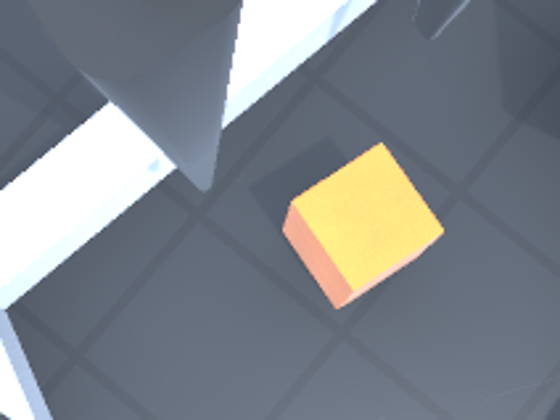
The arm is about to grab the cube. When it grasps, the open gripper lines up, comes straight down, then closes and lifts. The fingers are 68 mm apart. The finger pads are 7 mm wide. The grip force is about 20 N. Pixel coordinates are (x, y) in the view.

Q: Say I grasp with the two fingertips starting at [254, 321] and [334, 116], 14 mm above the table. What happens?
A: It slips out as the fingers close.
